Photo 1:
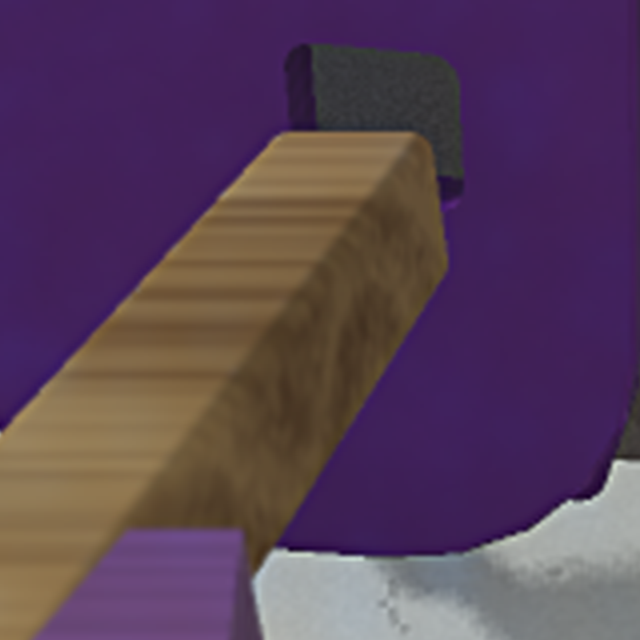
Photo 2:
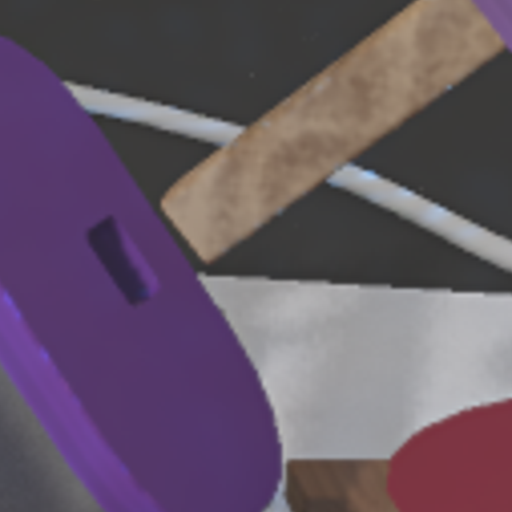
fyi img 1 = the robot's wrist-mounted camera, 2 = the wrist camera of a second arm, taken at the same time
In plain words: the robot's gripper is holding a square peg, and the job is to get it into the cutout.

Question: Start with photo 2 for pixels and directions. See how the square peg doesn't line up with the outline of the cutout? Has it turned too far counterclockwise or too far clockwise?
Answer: counterclockwise

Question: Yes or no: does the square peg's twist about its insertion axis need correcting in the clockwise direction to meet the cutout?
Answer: Yes

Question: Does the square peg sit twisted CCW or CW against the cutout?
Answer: It sits twisted 5° CCW.

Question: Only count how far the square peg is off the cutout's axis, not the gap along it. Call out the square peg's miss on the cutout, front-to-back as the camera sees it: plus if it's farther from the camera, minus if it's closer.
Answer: +1.8 mm

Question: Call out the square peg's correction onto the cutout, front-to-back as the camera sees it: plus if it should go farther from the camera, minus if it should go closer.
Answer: -1.8 mm

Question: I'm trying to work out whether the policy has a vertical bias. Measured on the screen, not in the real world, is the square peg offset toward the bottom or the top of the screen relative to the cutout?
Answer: Bottom

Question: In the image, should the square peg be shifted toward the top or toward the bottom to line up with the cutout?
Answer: Toward the top

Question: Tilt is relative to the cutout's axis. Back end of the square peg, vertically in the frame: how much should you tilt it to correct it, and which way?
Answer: 3°, down
